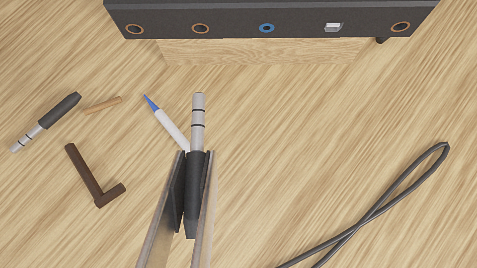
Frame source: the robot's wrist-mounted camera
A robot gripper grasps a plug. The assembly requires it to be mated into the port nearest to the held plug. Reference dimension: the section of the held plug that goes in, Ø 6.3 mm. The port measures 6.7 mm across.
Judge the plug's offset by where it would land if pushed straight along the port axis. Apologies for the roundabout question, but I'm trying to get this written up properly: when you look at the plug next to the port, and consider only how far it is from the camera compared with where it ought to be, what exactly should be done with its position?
Move it closer to the camera
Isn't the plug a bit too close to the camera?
No
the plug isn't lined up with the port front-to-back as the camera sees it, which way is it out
back, away from the camera
